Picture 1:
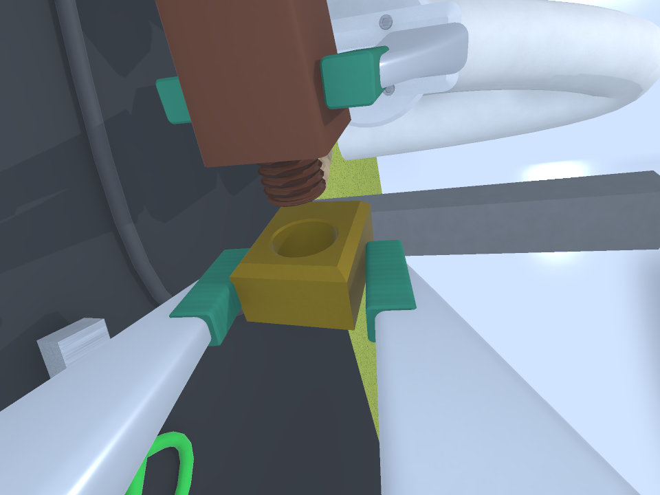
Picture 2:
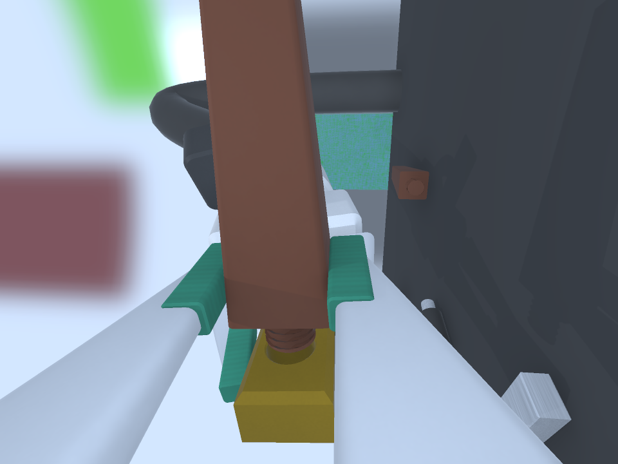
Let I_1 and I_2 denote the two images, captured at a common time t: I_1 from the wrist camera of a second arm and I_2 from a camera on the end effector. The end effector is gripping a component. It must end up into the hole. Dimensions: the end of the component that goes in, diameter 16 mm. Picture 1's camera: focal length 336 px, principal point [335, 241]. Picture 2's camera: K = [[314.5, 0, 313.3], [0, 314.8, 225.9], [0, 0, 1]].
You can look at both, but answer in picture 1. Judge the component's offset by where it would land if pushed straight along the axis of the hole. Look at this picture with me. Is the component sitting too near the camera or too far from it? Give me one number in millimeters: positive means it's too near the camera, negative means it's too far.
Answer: -7.0 mm
